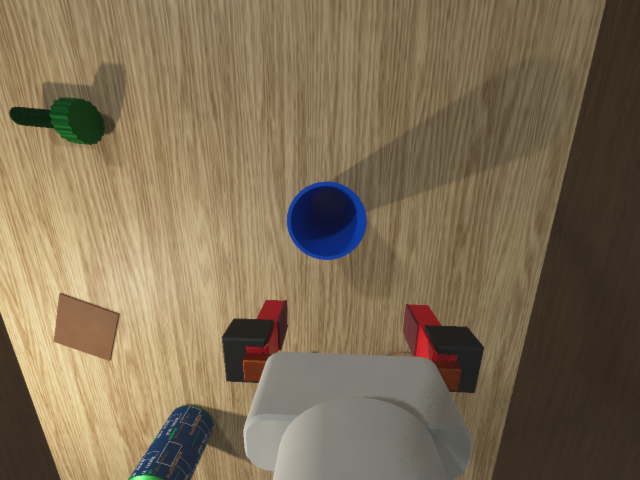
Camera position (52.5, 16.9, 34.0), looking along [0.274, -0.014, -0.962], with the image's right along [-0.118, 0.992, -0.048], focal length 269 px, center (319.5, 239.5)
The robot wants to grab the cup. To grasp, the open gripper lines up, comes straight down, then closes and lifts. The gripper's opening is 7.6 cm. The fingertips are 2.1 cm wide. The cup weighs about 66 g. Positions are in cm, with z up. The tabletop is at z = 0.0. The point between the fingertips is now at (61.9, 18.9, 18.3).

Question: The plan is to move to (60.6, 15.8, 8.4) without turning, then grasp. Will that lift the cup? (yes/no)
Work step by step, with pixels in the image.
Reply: Open fingertips: (274, 245) and (350, 247)
Their height above the table: 8.4 cm
Way in: a finger hits the cup at (352, 249).
Answer: no

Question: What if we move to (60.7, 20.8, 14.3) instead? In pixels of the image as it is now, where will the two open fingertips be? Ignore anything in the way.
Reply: (320, 277) and (418, 280)

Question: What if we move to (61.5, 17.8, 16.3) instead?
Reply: (276, 292) and (382, 295)

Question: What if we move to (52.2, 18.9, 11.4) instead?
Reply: (311, 162) and (406, 163)
